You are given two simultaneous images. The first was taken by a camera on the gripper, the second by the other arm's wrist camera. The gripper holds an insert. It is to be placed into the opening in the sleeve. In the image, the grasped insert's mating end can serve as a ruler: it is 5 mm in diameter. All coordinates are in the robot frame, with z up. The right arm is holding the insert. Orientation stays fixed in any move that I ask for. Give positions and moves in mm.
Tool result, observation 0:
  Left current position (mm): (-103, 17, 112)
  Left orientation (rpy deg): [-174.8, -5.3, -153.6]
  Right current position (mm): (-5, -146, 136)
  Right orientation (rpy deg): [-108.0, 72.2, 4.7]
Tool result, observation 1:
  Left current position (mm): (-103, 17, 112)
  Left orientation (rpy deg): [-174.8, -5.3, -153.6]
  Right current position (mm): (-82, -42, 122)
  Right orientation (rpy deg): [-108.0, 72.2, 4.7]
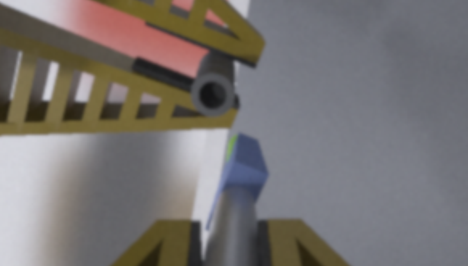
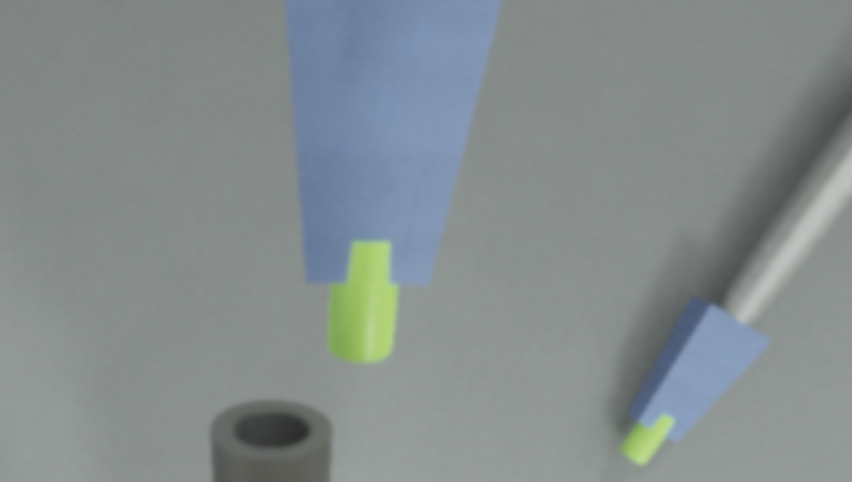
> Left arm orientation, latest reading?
[-174.8, -5.3, -153.6]

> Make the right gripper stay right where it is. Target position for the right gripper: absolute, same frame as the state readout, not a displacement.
(-82, -42, 122)

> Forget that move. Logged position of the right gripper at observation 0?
(-5, -146, 136)
